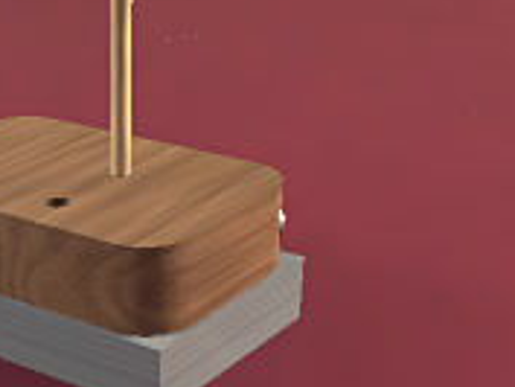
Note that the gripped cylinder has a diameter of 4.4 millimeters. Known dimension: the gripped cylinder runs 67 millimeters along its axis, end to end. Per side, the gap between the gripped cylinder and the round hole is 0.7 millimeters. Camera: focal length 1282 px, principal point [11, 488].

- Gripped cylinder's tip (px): [120, 174]
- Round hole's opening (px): [57, 202]
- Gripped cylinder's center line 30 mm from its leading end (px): [120, 39]
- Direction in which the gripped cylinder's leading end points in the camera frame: [0.05, 0.81, 0.59]
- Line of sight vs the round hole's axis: 68.6°
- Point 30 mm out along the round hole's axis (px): [51, 64]
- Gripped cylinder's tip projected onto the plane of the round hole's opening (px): [120, 182]
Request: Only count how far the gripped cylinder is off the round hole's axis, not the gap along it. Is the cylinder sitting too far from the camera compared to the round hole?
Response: Yes
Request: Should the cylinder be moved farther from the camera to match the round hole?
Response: No
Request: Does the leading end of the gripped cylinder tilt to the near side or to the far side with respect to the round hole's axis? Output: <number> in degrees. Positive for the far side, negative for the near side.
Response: 2.1
